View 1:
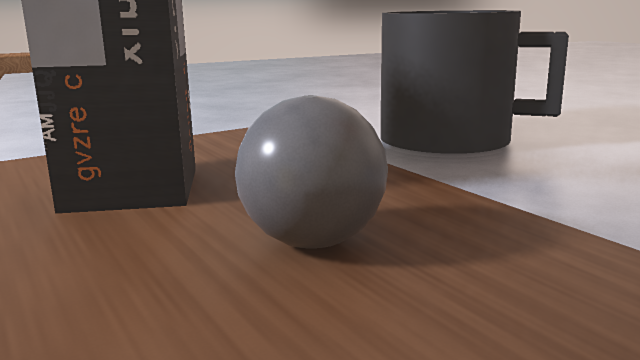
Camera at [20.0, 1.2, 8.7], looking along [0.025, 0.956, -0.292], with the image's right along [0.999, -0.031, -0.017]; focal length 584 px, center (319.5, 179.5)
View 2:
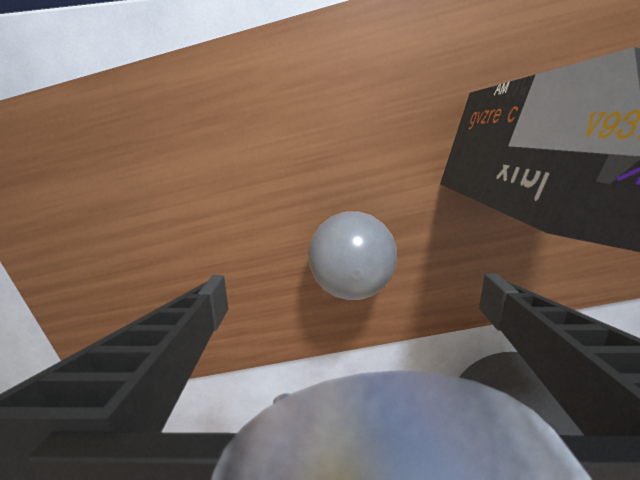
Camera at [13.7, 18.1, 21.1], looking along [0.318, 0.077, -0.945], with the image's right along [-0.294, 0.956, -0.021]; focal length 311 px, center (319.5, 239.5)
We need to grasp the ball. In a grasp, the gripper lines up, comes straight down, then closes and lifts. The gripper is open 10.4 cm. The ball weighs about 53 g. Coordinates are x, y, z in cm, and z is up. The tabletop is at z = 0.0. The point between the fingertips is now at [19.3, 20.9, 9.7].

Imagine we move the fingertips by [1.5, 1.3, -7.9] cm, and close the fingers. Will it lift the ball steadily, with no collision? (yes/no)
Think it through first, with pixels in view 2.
Open fingertips: [276, 259] and [432, 258]
Their height above the table: 1.8 cm
Way in: clear.
The fingers overlap it by 3.8 cm from their tips.
Width at the pads: 5.4 cm
Once gripped, the pads press on it head-on.
Weight: about 53 g
Center of mass: [352, 255], 0.7 cm horizontally from the middle of where it's gripped
The pads can hold that.
Answer: yes
